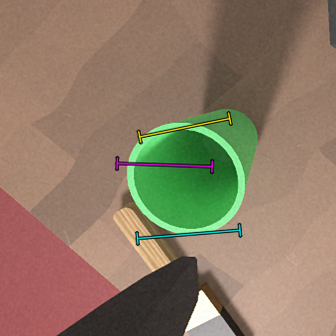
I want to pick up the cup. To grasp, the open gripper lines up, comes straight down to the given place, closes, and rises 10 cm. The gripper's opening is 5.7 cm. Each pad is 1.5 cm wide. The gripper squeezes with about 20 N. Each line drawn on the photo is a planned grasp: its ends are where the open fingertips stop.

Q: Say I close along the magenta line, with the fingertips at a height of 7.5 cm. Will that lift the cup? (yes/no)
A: yes
